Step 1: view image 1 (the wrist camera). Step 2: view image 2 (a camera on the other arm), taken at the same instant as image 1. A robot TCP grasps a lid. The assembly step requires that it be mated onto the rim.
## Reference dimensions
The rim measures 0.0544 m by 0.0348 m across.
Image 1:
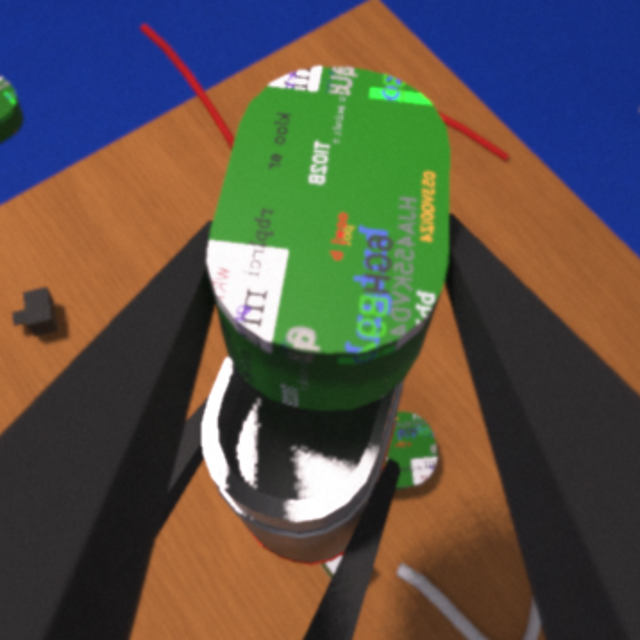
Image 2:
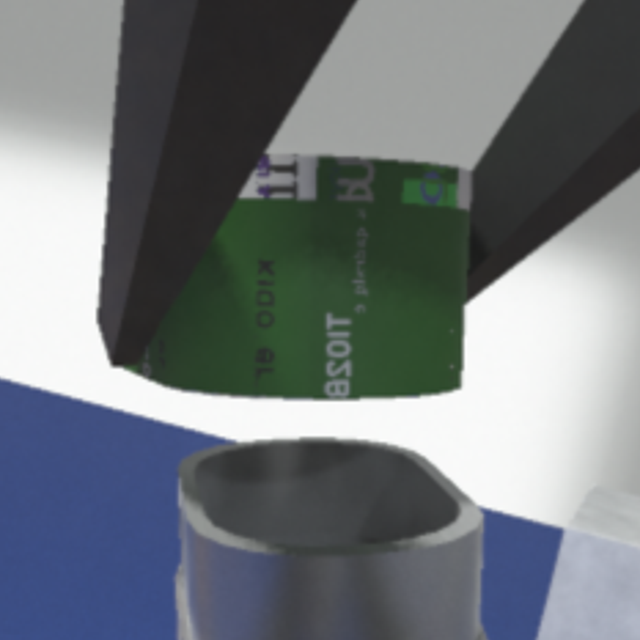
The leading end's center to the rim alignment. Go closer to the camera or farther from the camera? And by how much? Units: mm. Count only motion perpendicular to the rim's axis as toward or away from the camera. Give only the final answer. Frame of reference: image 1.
18.1 mm closer
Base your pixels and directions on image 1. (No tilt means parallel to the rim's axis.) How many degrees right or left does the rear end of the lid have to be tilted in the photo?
3.4° left.
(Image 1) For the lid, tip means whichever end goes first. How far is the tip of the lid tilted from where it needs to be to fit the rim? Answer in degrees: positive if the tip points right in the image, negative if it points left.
-3.4°
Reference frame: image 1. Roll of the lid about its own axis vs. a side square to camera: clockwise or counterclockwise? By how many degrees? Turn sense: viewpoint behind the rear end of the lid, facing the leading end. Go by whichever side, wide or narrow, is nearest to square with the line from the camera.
3.0 degrees clockwise
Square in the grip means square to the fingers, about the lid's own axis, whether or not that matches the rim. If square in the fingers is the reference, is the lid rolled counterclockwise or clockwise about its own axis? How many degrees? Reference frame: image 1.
8.0 degrees clockwise
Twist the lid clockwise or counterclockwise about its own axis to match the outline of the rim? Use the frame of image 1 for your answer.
Clockwise
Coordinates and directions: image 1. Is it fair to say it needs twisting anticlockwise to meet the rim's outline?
No
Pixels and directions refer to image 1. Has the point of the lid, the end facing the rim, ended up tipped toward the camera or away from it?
Toward the camera
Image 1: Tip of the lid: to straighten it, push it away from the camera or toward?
Away
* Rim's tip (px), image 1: (311, 369)
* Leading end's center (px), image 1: (331, 262)
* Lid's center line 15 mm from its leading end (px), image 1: (334, 224)
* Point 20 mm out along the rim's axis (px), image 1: (307, 335)
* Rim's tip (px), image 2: (319, 485)
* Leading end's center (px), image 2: (282, 375)
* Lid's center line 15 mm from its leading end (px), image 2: (282, 266)
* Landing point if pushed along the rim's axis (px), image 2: (283, 451)
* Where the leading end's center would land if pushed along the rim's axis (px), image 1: (332, 283)
